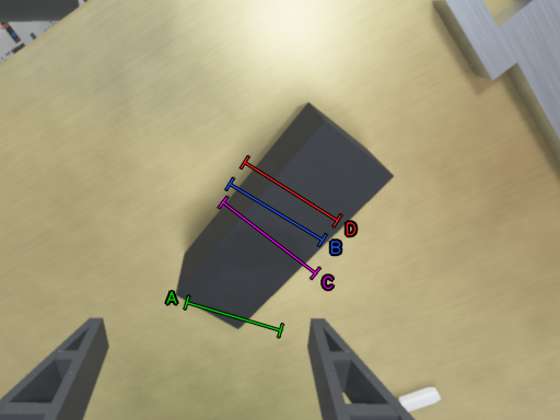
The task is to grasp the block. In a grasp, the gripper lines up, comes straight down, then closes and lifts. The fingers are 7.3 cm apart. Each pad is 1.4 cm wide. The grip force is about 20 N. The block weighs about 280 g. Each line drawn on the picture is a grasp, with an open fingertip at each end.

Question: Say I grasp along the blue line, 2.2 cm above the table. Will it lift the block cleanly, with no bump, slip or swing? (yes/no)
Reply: yes
